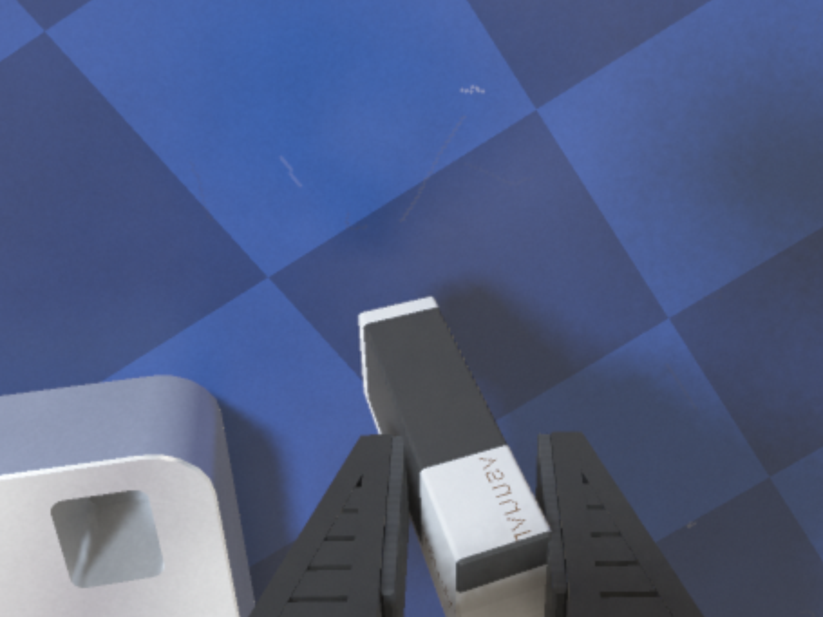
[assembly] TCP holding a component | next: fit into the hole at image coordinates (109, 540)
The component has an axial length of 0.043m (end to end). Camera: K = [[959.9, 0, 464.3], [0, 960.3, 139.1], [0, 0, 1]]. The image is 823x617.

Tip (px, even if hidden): [398, 344]
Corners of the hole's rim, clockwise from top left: [47, 502], [146, 487], [166, 575], [73, 590]
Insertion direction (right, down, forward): [-0.18, -0.44, 0.88]
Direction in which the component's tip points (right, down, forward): [-0.34, -0.49, 0.80]
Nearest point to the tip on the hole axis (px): [106, 554]
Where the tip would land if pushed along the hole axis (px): [395, 333]
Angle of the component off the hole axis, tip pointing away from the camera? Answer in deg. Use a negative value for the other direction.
-3.6
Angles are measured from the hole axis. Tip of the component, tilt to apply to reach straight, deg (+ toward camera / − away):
-3.6°
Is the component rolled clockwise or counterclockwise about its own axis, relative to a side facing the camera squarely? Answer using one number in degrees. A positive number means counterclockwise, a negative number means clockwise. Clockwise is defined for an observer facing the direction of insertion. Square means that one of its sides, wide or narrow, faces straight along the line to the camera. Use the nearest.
-14.9
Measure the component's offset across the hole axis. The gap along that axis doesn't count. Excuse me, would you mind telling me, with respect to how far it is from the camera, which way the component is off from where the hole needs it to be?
Too near the camera
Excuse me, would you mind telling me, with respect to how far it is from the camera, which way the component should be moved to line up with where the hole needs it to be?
Farther from the camera
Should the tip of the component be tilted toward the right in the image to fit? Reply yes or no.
yes
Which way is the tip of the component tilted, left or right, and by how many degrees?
Left, 10.0 degrees
